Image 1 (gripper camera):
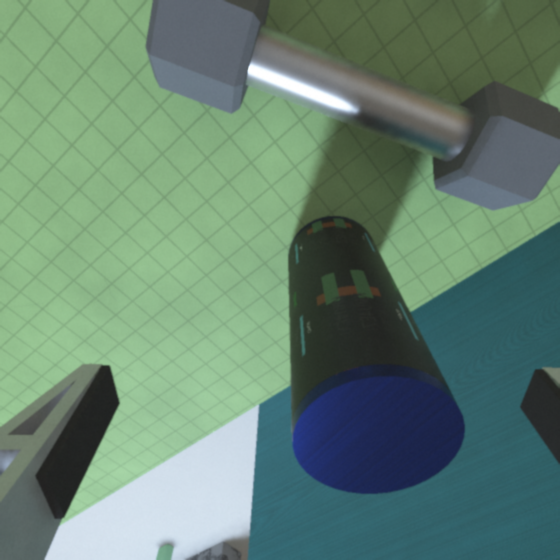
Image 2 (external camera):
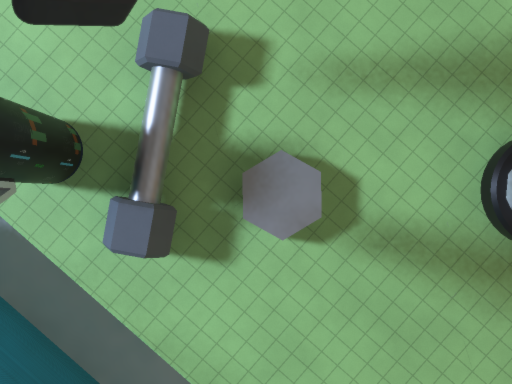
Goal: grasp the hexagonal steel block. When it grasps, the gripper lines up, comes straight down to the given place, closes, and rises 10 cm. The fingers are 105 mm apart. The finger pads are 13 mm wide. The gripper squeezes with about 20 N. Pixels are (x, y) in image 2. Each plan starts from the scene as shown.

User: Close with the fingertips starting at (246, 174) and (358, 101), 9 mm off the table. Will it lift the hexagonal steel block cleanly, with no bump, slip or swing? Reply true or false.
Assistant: false

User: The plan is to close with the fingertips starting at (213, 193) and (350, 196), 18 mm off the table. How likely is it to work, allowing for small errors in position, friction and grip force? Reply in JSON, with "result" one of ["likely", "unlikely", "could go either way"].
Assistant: {"result": "likely"}

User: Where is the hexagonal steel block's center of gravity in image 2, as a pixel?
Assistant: (281, 195)

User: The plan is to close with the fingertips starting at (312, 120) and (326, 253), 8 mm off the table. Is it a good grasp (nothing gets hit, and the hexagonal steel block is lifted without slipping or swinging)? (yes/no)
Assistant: no

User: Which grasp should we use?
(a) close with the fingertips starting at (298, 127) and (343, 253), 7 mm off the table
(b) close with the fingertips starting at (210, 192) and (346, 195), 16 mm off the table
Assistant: (b)

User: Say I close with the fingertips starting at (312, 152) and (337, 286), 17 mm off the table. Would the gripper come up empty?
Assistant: Yes

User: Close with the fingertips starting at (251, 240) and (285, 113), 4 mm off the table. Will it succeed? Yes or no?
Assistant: Yes
